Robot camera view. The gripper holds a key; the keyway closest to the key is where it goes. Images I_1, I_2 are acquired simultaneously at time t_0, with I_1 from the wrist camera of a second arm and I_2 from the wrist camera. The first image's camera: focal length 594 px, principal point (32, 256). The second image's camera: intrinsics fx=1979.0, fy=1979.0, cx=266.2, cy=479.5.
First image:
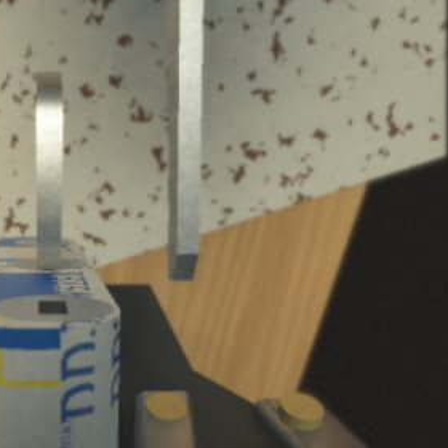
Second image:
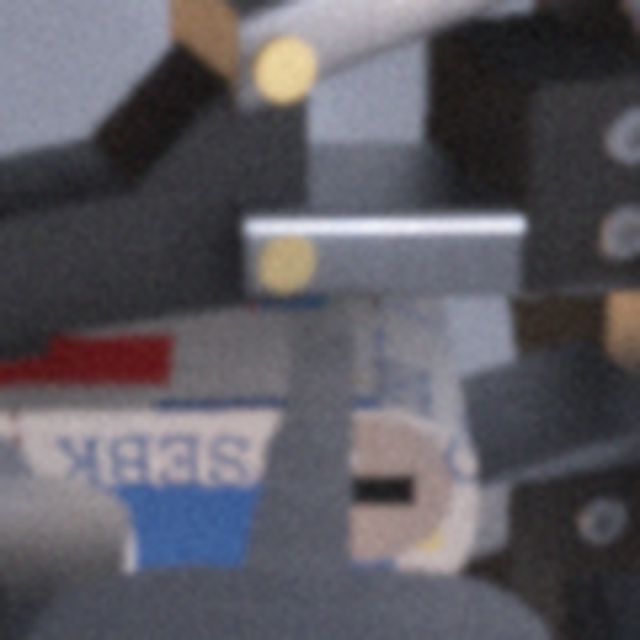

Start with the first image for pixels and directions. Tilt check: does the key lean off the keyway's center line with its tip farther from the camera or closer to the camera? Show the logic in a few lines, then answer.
If it were straight, the key would be seen about 81° from end-on
It's seen about 83° from end-on
Its tail end leans 83 - 81 = 2° farther from the camera, so its tip points closer to the camera
Final answer: Closer

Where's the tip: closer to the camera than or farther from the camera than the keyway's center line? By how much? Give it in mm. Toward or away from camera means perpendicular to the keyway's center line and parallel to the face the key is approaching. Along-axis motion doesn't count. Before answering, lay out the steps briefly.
The first image: tip at (180, 279), keyway at (52, 307)
The second image: tip at (311, 332), keyway at (370, 490)
Let g be the gap along the axis, d the offset away from the first image's camera, and s the offset to the right in the first image
s ≈ 12.9 mm
In the first image it looks 3.0 mm out along the axis: 0.98 g + 0.21 d - 0.02 s = 3.0
In the second image it looks -3.1 mm across the axis (right is positive): -0.97 d + 0.23 s = -3.1
Solving: g = 2.0 mm, d = 6.3 mm
Final answer: 6.3 mm farther
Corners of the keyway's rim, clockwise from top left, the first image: (38, 300), (65, 300), (68, 315), (38, 315)
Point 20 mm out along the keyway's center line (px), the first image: (53, 100)
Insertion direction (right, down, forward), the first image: [0.00, 0.99, 0.13]
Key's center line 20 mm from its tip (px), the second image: (302, 471)
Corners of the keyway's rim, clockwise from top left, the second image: (324, 473), (417, 472), (416, 506), (324, 507)
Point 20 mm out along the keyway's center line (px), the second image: (383, 639)
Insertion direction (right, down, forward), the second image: [0.00, -0.48, 0.88]
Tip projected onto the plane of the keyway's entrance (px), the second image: (311, 320)
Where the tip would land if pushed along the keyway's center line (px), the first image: (179, 298)

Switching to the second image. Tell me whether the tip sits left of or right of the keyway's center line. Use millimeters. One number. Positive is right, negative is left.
-3.5

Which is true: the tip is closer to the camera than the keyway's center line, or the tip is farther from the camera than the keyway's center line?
Closer
